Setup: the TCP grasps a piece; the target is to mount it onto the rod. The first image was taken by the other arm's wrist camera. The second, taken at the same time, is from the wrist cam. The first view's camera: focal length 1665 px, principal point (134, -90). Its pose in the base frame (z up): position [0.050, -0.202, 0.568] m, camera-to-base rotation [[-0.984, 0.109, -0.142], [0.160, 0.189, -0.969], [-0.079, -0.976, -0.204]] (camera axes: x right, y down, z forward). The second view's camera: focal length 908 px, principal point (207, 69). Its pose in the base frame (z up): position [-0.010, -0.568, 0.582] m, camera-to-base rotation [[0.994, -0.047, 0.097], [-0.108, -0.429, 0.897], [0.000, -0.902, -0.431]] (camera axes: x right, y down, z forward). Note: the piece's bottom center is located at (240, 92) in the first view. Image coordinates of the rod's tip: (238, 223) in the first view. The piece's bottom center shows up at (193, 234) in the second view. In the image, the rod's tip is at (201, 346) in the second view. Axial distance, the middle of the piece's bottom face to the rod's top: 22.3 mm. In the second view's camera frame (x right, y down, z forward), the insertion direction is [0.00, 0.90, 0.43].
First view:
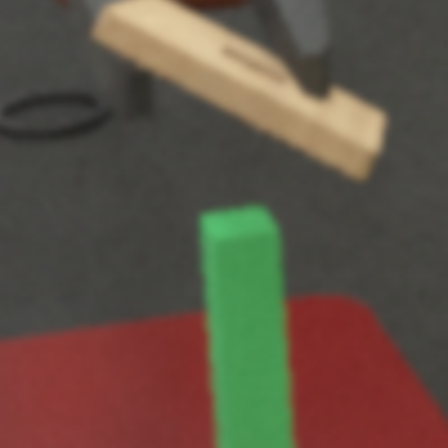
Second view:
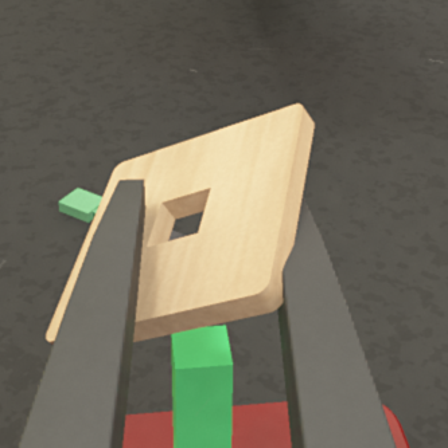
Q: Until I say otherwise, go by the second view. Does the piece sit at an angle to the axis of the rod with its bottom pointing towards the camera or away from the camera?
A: away
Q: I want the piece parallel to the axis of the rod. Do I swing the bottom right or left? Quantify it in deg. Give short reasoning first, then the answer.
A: Bottom at (193, 234)
10 mm back along its center line: (161, 195)
If it were straight, that would be at (192, 185)
The difference has a component of 31.0 px left
At about 5.94 px/mm, that's 31.0 / 5.94 = 5.2 mm
Its tail end leans asin(5.2 / 10) = 31° that way, so its bottom points right
=> 31 deg left
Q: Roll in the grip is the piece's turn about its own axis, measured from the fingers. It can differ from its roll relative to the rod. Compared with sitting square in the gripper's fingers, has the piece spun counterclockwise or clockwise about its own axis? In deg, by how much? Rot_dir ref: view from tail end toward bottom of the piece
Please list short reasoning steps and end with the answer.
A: Across its bottom, its midline runs from (97, 260) to (301, 204)
Square in the fingers, that would run from (91, 282) to (302, 183)
So it's rolled about 14° clockwise
=> 14 deg clockwise
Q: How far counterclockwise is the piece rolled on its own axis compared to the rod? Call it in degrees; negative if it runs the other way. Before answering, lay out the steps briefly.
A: Across its bottom, its midline runs from (97, 260) to (301, 204)
Matched to the rod, that would run from (90, 293) to (299, 173)
So it's rolled about 22° clockwise
=> -22
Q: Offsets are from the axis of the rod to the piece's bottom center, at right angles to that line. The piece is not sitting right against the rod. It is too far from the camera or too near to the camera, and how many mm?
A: Too far from the camera, by 3.2 mm.
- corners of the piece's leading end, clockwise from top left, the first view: (89, 36), (139, 17), (371, 139), (362, 182)
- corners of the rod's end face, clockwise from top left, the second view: (171, 329), (225, 325), (232, 364), (175, 369)
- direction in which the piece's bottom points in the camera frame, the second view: [0.52, 0.73, 0.44]
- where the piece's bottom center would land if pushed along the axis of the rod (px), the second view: (193, 334)
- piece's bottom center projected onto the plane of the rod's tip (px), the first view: (249, 230)
